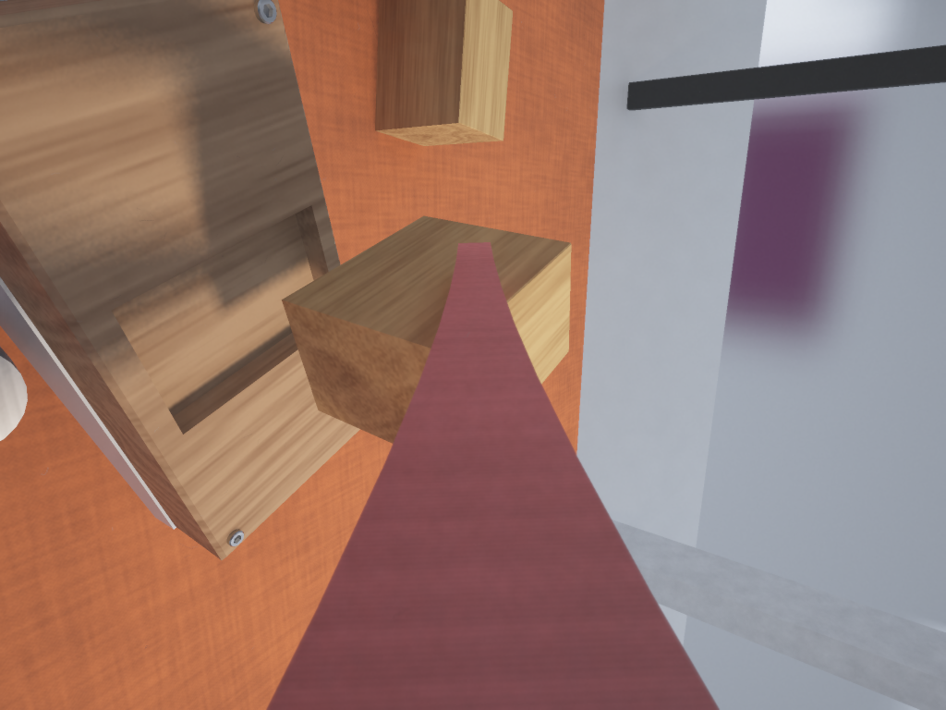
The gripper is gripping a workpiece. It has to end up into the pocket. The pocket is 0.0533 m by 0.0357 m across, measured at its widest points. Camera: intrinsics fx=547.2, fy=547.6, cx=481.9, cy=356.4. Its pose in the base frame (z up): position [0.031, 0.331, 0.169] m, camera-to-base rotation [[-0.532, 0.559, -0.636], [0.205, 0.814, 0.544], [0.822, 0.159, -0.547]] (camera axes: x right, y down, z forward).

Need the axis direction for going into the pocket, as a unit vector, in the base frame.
[0.00, -0.19, -0.98]
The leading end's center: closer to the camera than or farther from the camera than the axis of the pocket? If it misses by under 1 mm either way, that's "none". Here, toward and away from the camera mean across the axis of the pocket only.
farther
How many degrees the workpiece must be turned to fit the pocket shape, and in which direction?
2° counterclockwise
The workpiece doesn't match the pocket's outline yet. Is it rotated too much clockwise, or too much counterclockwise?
It's rotated too much clockwise.
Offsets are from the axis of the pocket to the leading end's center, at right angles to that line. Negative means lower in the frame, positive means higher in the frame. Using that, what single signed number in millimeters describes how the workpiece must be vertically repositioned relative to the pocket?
-13 mm
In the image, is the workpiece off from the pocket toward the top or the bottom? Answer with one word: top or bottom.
top
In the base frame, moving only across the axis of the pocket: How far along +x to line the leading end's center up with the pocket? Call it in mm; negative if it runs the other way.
17
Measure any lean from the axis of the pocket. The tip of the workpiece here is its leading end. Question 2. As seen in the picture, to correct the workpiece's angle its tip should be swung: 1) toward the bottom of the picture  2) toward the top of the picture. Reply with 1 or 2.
2
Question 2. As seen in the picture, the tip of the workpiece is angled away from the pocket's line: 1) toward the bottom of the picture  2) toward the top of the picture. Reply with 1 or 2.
1
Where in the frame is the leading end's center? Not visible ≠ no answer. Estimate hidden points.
(372, 307)
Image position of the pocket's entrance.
(250, 315)
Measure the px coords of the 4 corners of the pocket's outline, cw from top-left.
(111, 310), (311, 205), (340, 318), (183, 434)
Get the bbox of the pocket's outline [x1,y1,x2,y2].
[111, 205, 340, 434]
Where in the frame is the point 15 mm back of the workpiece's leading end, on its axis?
(420, 322)
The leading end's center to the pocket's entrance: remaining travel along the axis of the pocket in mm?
25 mm
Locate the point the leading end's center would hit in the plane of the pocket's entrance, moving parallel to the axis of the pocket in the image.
(302, 282)
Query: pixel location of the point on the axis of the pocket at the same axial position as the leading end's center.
(321, 345)
